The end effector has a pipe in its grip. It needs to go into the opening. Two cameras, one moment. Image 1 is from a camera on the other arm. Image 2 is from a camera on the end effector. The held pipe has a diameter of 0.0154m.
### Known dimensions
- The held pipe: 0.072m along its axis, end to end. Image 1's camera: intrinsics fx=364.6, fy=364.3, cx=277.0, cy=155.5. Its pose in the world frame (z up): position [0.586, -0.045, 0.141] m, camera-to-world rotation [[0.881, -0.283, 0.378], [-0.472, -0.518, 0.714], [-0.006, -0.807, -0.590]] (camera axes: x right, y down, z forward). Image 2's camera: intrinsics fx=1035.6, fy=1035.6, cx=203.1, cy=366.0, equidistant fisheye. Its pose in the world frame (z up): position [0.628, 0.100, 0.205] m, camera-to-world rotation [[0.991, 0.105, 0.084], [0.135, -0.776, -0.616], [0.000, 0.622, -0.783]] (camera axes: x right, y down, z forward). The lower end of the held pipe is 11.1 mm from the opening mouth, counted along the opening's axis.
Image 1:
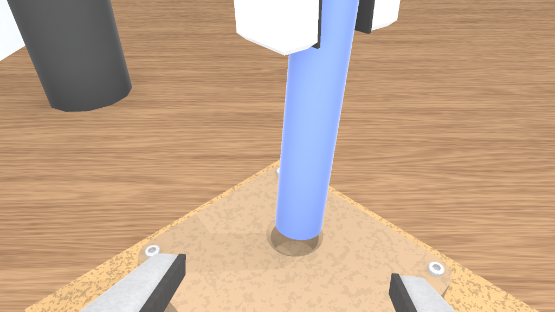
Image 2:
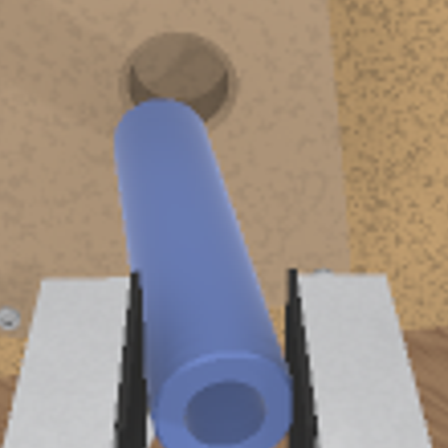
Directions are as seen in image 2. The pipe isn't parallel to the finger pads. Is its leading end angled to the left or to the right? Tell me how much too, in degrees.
Left, 7 deg
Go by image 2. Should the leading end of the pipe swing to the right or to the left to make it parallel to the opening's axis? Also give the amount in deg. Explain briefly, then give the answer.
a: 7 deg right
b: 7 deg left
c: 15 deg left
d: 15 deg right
Leading end at (160, 142)
50 mm back along its center line: (198, 302)
If it were straight, that would be at (146, 322)
The difference has a component of 50.8 px to the right
At about 8.16 px/mm, that's 50.8 / 8.16 = 6.2 mm
Its tail end leans asin(6.2 / 50) = 7° that way, so its leading end points to the left
So: a
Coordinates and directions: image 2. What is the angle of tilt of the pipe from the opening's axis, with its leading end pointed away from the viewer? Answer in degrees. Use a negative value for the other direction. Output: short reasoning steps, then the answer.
Leading end at (160, 142)
50 mm back along its center line: (198, 302)
If it were straight, that would be at (146, 322)
The difference has a component of 20.8 px toward the viewer
At about 6.64 px/mm, that's 20.8 / 6.64 = 3.1 mm
Its tail end leans asin(3.1 / 50) = 4° that way, so its leading end points away from the viewer
So: +4
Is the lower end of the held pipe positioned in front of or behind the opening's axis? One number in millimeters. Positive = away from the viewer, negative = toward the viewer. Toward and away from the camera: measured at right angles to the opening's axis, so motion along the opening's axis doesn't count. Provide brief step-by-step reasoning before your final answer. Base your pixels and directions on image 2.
Image 2: leading end at (160, 142), opening at (178, 87)
Image 1: leading end at (298, 223), opening at (294, 233)
Let g be the gap along the axis, d the offset away from image 2's camera, and s the offset to the right in image 2
s ≈ -2.3 mm
In image 2 it looks 9.2 mm out along the axis: 0.39 g + 0.92 d + 0.02 s = 9.2
In image 1 it looks 3.2 mm out along the axis: 0.67 g - 0.61 d + 0.43 s = 3.2
Solving: g = 11.1 mm, d = 5.3 mm
So: +5.3
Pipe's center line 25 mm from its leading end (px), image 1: (306, 157)
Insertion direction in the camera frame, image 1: [0.01, 0.81, 0.59]
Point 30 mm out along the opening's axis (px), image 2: (173, 168)
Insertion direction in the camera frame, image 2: [0.00, -0.62, 0.78]
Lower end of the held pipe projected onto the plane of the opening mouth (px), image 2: (162, 114)
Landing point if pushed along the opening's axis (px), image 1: (297, 246)
